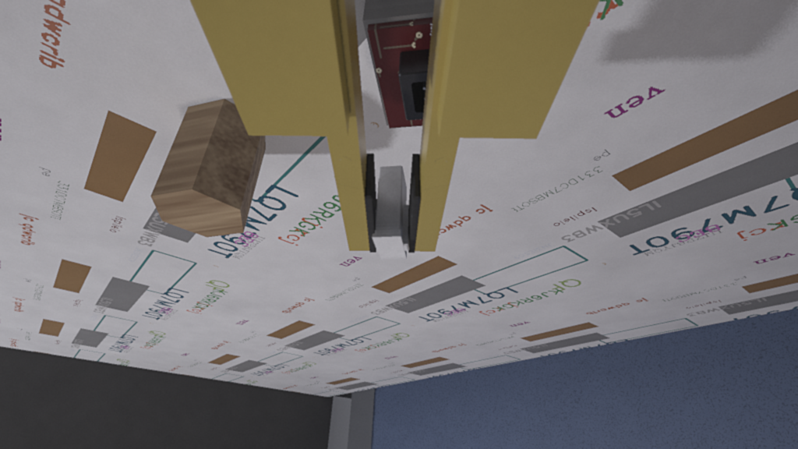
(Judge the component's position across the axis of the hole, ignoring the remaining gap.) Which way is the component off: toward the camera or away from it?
Away from the camera, 6.8 mm.
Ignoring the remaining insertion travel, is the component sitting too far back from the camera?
Yes.
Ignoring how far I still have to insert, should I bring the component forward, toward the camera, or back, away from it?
I should bring it forward.
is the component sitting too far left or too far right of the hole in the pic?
too far left
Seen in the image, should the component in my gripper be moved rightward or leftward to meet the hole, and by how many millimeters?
Rightward, 8.7 mm
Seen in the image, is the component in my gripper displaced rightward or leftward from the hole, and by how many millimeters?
Leftward, 8.7 mm
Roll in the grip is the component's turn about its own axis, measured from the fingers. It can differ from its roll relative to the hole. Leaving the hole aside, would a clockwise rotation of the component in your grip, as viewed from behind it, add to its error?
No
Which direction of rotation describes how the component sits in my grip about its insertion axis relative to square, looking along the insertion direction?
Counterclockwise
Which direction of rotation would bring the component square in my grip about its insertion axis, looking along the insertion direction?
Clockwise
